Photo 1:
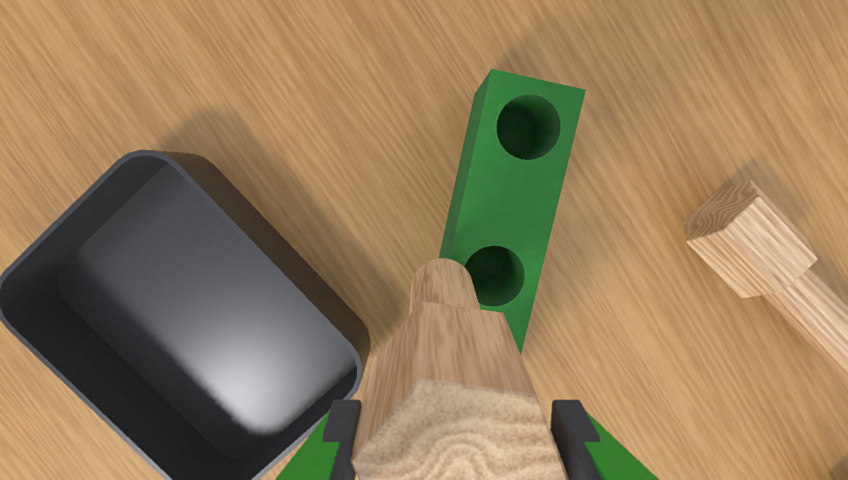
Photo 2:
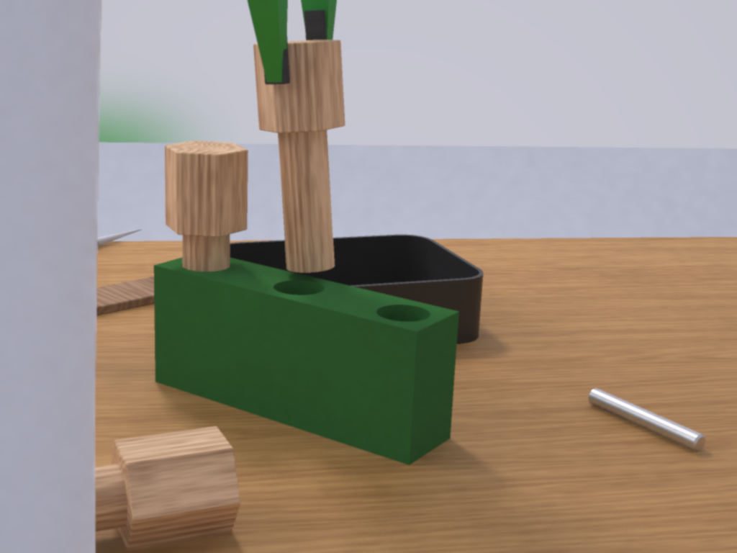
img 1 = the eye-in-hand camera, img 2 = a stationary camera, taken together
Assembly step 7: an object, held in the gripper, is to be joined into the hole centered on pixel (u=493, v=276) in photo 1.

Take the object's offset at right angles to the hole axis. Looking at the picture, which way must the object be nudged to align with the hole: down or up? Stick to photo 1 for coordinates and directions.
Up
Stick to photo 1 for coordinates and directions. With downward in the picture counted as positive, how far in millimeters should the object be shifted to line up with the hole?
-4 mm
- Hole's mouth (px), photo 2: (299, 287)
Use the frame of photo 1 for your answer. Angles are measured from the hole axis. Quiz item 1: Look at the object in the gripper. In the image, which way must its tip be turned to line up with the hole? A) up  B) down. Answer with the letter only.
B
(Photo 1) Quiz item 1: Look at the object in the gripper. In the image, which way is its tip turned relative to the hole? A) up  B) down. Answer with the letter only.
A
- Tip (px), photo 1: (441, 287)
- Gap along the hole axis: 5 mm
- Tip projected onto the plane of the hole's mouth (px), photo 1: (441, 285)
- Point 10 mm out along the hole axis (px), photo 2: (299, 267)
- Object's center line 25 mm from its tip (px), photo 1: (444, 310)
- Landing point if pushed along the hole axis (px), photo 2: (310, 275)
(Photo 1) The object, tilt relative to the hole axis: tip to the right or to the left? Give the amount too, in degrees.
0 deg
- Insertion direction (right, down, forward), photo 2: [-0.04, 0.96, 0.28]
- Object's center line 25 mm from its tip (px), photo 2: (307, 218)
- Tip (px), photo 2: (310, 266)
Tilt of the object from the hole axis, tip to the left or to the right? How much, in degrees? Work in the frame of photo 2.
5 deg right
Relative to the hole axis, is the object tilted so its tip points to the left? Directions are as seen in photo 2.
No
